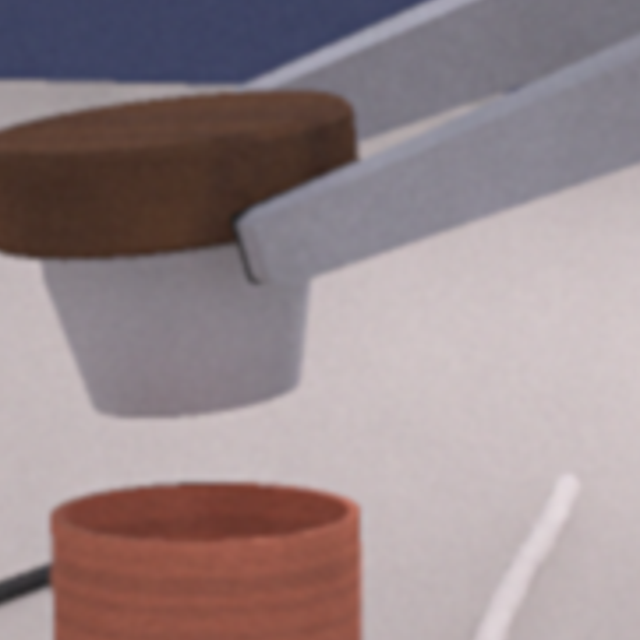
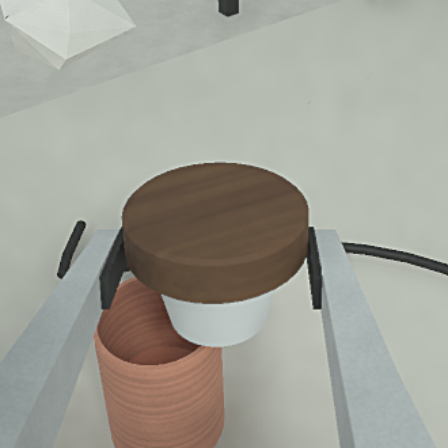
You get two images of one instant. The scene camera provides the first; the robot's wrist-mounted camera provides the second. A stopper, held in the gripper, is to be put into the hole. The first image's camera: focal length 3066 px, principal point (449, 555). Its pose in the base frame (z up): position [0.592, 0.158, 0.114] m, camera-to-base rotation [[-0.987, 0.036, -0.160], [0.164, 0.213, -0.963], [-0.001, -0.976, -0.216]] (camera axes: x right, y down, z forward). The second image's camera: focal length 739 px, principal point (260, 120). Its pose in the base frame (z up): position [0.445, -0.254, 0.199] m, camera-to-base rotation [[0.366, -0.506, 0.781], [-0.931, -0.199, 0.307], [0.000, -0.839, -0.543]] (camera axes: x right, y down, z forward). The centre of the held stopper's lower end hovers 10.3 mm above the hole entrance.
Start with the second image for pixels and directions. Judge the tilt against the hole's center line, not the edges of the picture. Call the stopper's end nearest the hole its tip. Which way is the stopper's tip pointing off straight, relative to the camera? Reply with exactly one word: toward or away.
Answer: toward
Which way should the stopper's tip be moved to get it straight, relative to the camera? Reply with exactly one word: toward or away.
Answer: away
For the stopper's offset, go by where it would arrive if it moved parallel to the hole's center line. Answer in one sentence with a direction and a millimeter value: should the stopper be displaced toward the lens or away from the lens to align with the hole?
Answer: It should be displaced 10.3 mm away from the lens.
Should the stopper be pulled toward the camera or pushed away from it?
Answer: pushed
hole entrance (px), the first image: (206, 511)
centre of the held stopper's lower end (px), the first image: (197, 392)
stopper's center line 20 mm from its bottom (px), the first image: (174, 225)
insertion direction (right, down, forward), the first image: [0.00, 0.98, 0.22]
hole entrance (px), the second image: (156, 317)
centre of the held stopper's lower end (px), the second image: (219, 312)
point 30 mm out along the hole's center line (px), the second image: (147, 233)
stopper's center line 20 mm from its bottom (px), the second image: (217, 248)
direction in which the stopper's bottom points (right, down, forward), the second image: [0.00, 0.90, 0.44]
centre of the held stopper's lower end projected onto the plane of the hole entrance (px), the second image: (220, 340)
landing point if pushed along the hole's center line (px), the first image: (198, 478)
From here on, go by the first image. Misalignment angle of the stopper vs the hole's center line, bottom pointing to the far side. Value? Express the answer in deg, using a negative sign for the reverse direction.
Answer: +3.1
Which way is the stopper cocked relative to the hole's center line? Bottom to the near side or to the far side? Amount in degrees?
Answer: far side, 3.1°
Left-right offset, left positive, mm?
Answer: 0.8 mm
